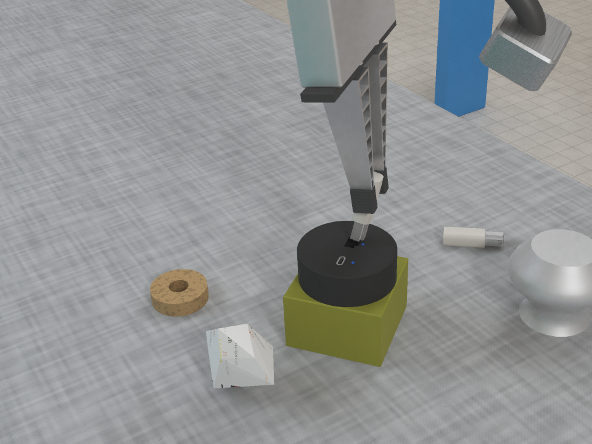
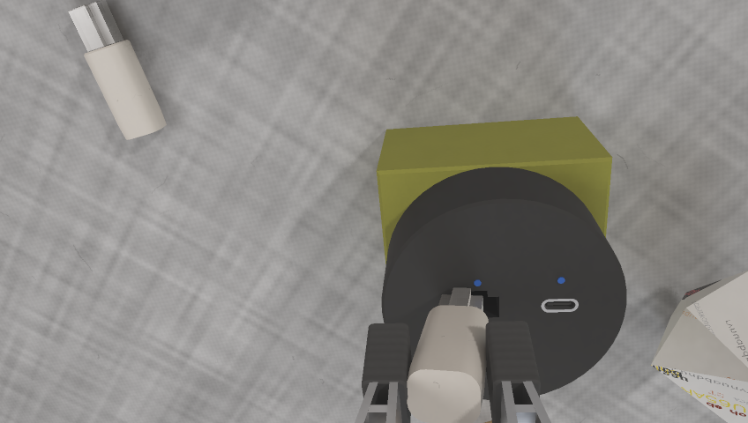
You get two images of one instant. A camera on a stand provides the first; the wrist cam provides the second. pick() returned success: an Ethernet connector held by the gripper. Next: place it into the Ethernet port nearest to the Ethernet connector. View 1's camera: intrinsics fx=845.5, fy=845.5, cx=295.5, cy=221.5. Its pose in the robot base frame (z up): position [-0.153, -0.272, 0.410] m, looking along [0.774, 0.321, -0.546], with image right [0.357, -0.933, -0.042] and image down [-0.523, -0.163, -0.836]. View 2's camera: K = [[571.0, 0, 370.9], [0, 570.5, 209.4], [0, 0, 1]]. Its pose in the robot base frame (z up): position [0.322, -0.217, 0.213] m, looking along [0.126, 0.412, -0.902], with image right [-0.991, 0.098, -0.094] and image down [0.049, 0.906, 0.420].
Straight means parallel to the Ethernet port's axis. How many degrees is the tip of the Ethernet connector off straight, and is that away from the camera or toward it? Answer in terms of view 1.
3°, toward the camera
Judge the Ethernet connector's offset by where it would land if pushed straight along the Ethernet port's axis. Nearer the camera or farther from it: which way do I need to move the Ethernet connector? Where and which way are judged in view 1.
Nearer the camera.
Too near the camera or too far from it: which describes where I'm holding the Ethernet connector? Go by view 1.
Too far from it.
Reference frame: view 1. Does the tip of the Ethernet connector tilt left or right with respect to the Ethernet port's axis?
left
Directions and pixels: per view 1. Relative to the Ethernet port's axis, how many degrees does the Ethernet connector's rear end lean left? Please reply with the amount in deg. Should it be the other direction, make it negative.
-13
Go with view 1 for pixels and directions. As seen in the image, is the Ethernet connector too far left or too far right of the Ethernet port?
Too far right
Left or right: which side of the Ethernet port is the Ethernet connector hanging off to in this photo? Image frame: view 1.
right
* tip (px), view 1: (356, 236)
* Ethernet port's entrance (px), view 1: (351, 242)
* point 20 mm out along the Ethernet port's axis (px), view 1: (351, 218)
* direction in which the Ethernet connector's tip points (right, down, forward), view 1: [-0.19, 0.84, 0.50]
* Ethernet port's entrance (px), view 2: (478, 307)
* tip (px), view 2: (462, 305)
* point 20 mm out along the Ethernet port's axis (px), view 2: (483, 351)
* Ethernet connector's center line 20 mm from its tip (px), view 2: (456, 336)
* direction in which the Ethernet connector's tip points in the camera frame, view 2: [0.23, -0.23, 0.95]
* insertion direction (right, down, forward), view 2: [0.09, -0.42, 0.90]
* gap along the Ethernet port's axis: 2.4 mm
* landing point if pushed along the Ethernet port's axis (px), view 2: (462, 300)
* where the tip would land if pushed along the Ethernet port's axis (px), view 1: (356, 239)
